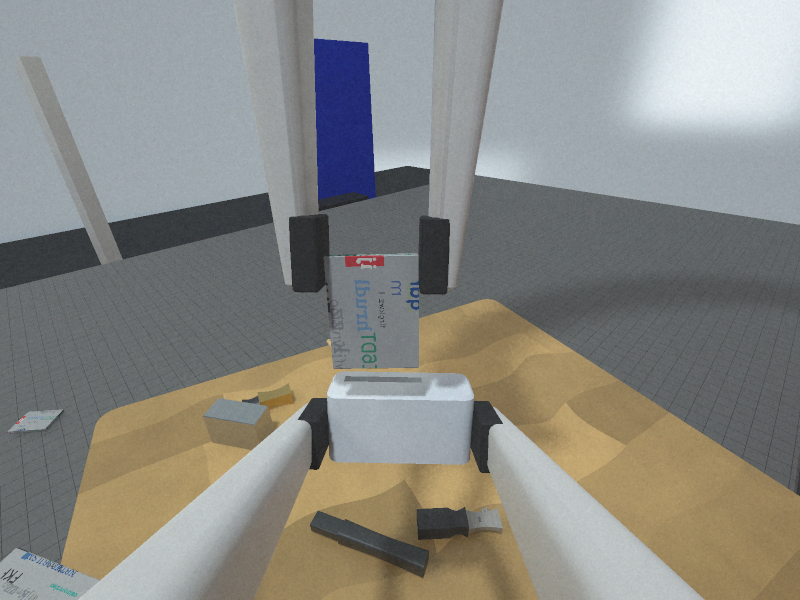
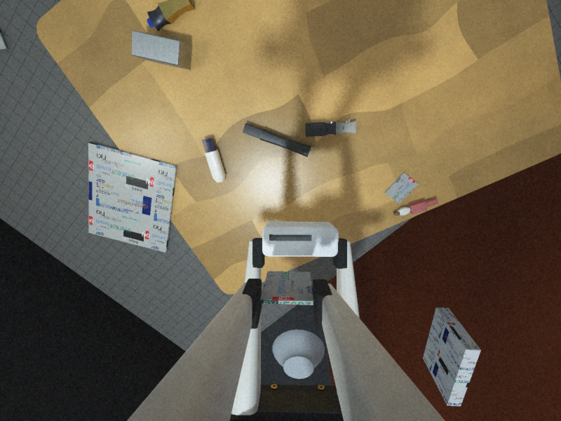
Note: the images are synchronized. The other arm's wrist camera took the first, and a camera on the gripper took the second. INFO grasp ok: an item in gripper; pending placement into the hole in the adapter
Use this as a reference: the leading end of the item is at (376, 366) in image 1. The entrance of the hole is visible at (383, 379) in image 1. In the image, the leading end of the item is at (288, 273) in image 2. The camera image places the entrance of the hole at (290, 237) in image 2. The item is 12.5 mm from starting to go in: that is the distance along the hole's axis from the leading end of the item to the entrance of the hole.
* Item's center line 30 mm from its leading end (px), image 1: (371, 262)
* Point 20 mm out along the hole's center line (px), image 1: (383, 322)
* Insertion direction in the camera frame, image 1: [-0.01, 0.97, 0.24]
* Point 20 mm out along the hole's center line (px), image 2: (290, 245)
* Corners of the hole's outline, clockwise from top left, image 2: (269, 234), (311, 234), (311, 241), (269, 240)
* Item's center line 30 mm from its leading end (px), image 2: (286, 300)
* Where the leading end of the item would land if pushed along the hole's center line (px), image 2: (288, 266)
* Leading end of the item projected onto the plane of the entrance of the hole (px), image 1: (376, 406)
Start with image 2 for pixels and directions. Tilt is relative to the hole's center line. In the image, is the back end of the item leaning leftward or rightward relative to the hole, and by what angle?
Leftward, 2°
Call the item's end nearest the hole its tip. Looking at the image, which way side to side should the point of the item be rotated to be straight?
Left
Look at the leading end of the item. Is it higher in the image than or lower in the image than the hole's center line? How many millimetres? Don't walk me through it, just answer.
Lower, 17.8 mm
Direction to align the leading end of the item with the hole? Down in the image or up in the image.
Up
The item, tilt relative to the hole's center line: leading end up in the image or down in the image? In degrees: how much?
Up, 5 degrees
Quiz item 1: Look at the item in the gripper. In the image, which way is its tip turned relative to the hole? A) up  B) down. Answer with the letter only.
A
